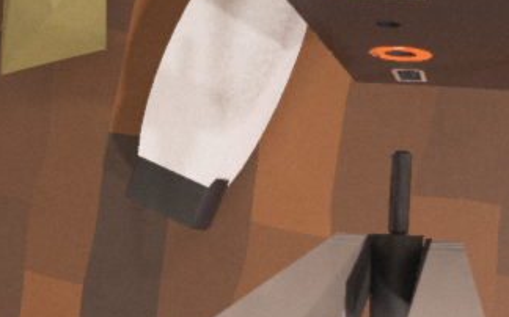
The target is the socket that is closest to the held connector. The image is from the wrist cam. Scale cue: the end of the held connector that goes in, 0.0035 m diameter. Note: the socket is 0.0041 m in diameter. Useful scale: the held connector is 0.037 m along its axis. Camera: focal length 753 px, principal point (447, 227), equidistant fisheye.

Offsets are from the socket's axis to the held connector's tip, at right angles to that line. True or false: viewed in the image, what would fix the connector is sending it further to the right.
False
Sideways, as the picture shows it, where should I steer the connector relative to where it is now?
Further left
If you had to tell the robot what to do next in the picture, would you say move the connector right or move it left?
I'd say move it left.
